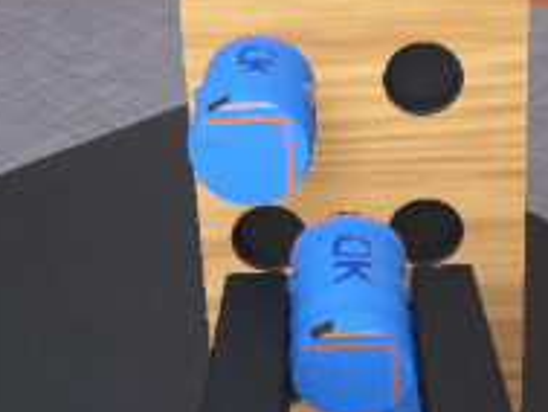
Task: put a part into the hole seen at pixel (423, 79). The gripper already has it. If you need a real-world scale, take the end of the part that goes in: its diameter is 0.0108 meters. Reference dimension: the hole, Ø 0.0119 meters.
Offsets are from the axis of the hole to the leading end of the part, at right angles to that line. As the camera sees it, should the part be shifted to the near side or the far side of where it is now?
the near side
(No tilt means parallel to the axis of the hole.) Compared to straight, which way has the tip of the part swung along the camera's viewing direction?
Toward the camera
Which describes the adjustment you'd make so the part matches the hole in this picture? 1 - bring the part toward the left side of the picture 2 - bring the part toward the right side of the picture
2
